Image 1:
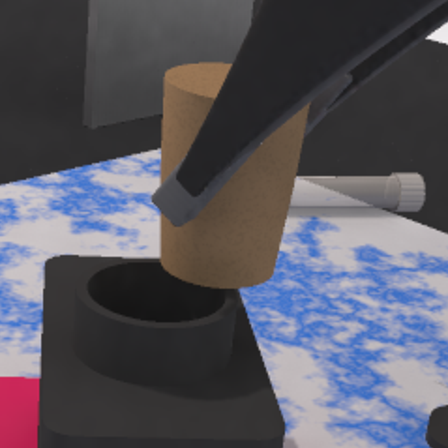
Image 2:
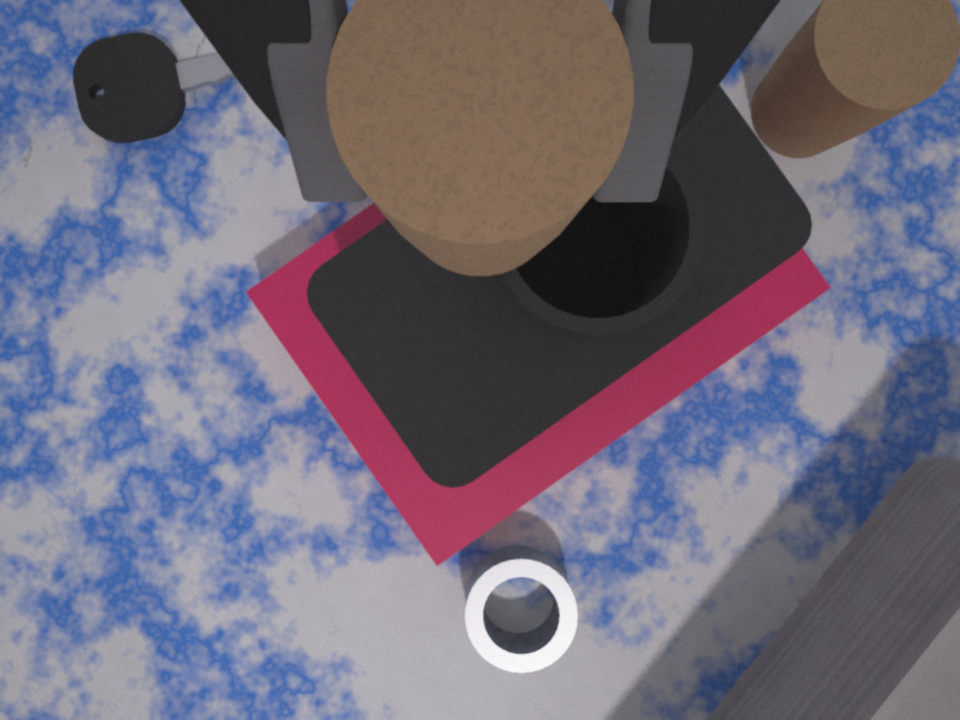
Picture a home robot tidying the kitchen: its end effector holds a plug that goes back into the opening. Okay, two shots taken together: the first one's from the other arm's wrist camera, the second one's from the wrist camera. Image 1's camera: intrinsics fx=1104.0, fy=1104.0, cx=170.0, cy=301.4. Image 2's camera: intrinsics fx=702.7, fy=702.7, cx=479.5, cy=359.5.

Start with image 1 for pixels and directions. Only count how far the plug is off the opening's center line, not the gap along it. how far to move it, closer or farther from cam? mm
closer, 14.7 mm
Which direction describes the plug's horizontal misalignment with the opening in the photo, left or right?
Right
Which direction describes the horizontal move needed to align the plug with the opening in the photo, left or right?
Left
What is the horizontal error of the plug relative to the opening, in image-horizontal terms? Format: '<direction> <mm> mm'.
right 12.3 mm
